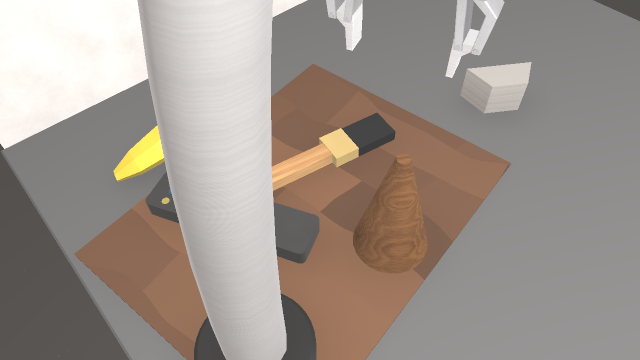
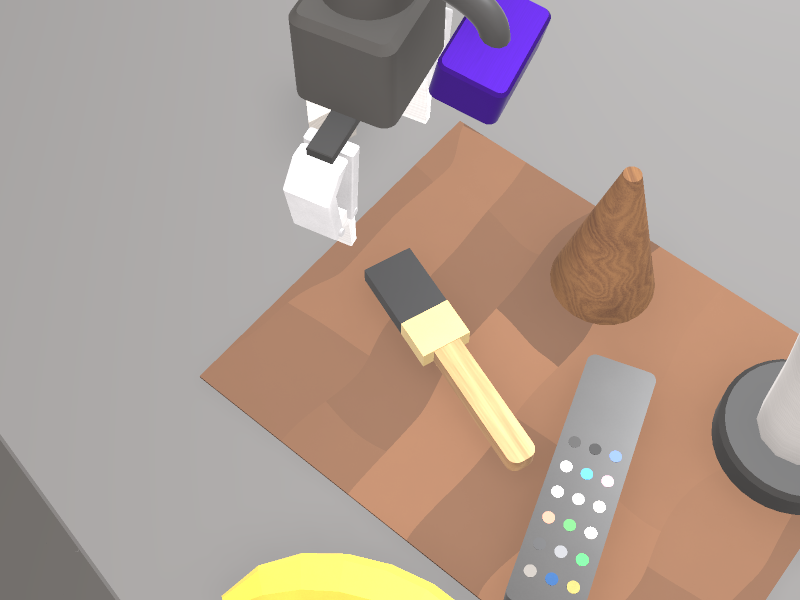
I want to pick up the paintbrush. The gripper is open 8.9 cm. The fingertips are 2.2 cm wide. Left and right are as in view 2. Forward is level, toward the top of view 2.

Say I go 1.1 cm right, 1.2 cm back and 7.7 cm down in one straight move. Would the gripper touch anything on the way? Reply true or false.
false
